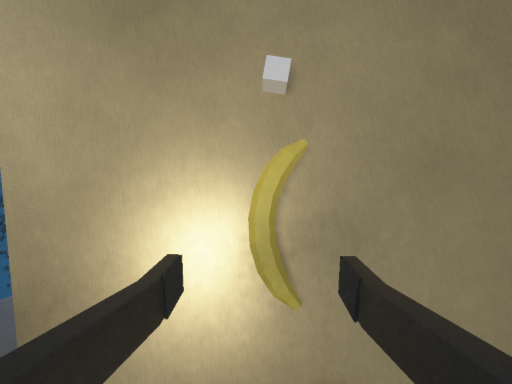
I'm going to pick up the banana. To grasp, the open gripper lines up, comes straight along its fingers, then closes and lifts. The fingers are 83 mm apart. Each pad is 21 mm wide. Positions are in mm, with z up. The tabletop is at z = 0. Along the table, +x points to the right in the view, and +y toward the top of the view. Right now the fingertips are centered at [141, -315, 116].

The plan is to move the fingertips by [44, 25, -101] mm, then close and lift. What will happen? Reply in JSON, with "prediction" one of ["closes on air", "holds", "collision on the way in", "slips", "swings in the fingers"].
{"prediction": "collision on the way in"}

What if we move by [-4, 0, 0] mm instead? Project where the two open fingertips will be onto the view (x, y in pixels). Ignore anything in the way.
[175, 272] and [331, 274]

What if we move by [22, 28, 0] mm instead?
[225, 220] and [378, 221]
